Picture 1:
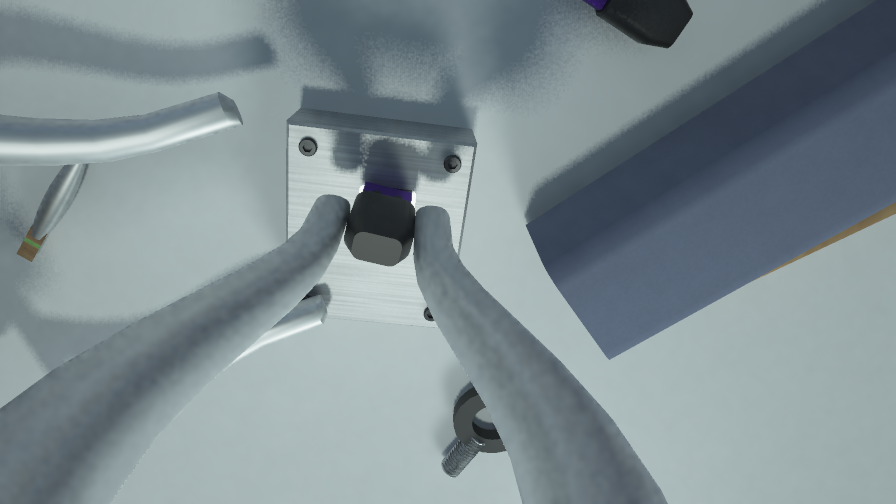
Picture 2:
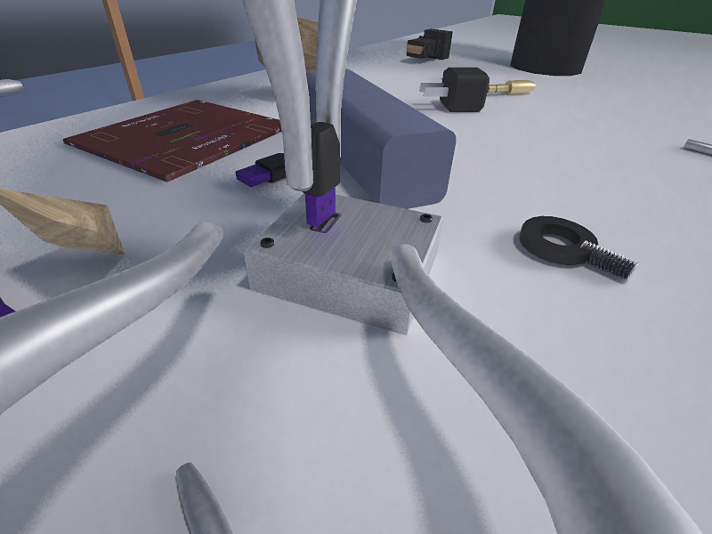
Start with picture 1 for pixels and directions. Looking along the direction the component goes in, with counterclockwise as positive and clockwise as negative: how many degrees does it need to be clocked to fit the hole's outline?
8°
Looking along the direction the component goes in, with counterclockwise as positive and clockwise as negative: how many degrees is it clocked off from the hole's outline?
-8°
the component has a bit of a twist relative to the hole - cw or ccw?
cw
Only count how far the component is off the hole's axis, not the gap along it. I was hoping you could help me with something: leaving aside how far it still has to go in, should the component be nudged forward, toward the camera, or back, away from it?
back
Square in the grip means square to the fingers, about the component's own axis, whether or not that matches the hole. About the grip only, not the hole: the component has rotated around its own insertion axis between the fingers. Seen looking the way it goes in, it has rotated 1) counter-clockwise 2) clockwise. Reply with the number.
2
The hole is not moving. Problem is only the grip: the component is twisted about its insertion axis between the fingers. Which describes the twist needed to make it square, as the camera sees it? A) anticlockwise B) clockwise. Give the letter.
A
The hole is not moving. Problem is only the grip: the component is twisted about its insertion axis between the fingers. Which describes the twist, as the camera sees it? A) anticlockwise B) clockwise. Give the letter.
B
